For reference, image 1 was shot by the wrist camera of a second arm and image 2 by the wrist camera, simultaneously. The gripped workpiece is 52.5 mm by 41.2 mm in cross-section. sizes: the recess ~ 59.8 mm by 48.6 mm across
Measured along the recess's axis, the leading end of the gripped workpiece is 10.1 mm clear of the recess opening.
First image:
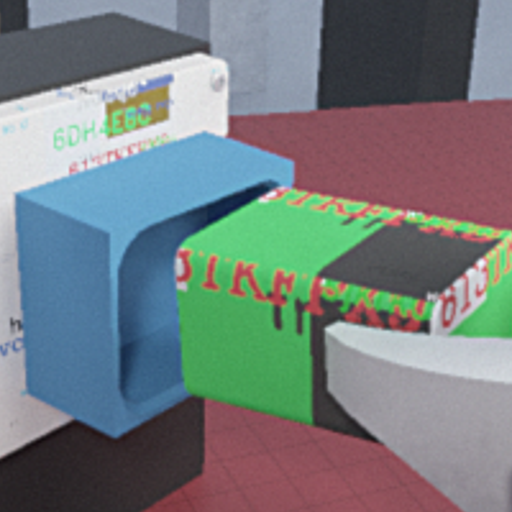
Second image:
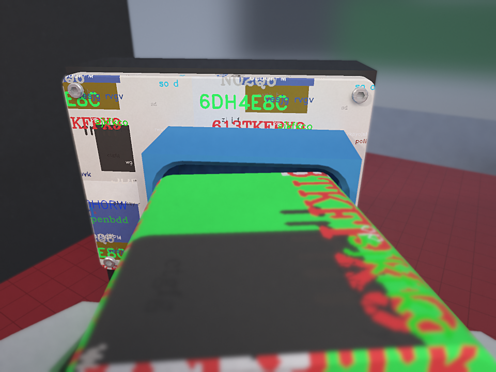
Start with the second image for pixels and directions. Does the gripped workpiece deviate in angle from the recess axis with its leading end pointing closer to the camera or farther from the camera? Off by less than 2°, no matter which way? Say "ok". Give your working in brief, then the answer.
Leading end at (245, 236)
30 mm back along its center line: (255, 298)
If it were straight, that would be at (236, 307)
The difference has a component of 9.8 px closer to the camera
At about 3.31 px/mm, that's 9.8 / 3.31 = 3.0 mm
Its rear end leans asin(3.0 / 30) = 6° that way, so its leading end points farther from the camera
Final answer: farther
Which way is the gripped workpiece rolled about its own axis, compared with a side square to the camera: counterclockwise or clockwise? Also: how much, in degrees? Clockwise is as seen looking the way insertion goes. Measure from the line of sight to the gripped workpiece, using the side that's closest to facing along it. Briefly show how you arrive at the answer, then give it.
Across its leading end, its midline runs from (162, 239) to (326, 233)
Square to the camera, that would run from (163, 248) to (326, 224)
So it's rolled about 8° clockwise
Final answer: 8° clockwise
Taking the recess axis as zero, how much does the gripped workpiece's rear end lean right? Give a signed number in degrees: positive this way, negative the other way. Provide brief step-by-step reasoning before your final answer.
Leading end at (245, 236)
30 mm back along its center line: (255, 298)
If it were straight, that would be at (236, 307)
The difference has a component of 17.2 px right
At about 4.34 px/mm, that's 17.2 / 4.34 = 4.0 mm
Its rear end leans asin(4.0 / 30) = 8° that way, so its leading end points left
Final answer: 8
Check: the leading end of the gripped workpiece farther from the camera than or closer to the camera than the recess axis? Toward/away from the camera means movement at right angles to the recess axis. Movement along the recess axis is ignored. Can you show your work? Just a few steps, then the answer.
The second image: leading end at (245, 236), recess at (249, 234)
The first image: leading end at (236, 287), recess at (207, 294)
Let g be the gap along the axis, d the offset away from the second image's camera, and s the offset to the right in the second image
s ≈ -1.0 mm
In the second image it looks 0.6 mm out along the axis: 0.55 g + 0.84 d + 0.01 s = 0.6
In the first image it looks 6.0 mm out along the axis: 0.81 g + 0.28 d + 0.51 s = 6.0
Solving: g = 10.1 mm, d = -5.9 mm
Final answer: closer
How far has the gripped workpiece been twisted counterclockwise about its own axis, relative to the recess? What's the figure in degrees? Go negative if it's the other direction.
0
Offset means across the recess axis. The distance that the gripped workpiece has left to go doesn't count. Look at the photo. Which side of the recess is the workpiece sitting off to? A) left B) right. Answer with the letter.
A
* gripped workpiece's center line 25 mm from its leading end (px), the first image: (322, 307)
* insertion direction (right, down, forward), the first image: [-0.85, -0.35, 0.39]
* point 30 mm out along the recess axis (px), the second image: (241, 296)
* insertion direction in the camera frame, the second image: [0.07, -0.42, 0.90]
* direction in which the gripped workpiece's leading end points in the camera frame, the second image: [-0.08, -0.35, 0.94]
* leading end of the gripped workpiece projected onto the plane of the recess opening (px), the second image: (247, 219)
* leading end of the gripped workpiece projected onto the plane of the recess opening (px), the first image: (206, 275)
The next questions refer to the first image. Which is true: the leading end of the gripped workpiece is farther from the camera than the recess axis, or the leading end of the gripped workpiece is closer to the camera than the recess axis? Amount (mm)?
3.6 mm closer
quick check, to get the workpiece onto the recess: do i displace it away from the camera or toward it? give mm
away from the camera, 3.6 mm
